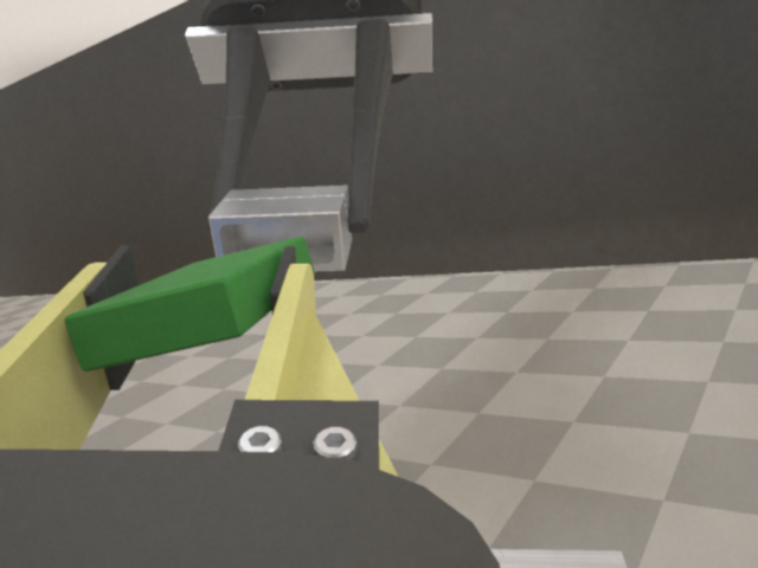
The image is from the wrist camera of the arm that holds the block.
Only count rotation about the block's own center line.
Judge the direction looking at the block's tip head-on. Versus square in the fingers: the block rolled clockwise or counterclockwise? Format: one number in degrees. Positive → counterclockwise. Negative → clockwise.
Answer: -15
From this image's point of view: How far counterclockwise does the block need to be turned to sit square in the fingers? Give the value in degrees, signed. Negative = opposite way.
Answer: -15
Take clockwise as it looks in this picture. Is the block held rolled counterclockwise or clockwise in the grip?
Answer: counterclockwise
